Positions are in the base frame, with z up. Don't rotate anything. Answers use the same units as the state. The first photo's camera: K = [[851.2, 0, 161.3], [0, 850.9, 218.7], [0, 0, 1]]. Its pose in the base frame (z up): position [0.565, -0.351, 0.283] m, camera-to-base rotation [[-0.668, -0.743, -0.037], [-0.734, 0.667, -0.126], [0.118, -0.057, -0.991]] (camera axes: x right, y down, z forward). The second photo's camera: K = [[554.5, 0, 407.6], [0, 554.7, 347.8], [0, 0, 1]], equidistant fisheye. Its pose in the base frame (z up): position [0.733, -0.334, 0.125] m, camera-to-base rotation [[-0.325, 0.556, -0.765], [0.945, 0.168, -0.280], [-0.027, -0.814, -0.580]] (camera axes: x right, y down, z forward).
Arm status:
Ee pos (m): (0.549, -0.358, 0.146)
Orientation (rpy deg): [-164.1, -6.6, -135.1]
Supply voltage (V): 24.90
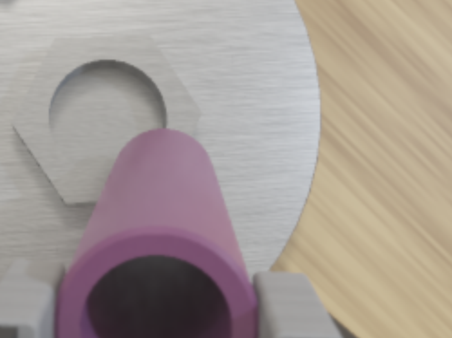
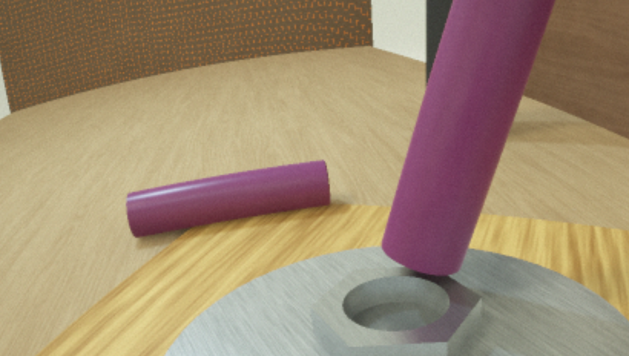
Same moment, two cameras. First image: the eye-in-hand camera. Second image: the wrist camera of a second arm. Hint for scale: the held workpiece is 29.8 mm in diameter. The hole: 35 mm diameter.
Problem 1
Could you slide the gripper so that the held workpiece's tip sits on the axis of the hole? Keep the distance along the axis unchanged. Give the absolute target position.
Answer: (0.573, -0.359, 0.146)
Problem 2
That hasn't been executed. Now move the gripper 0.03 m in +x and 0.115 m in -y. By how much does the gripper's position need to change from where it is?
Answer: (0.030, -0.115, 0.000)
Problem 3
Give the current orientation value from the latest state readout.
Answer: [-164.1, -6.6, -135.1]
